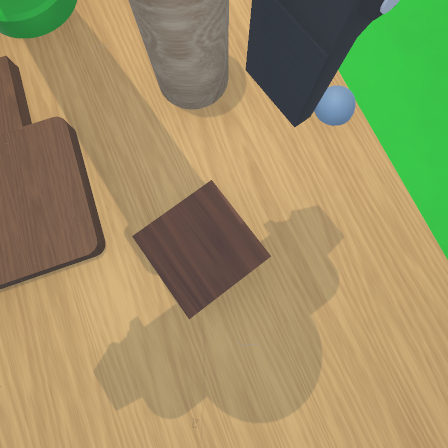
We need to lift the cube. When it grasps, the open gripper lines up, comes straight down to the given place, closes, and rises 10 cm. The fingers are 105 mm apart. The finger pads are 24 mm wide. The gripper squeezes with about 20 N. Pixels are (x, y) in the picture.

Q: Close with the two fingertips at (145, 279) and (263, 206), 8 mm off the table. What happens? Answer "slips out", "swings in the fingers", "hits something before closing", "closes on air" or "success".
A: success
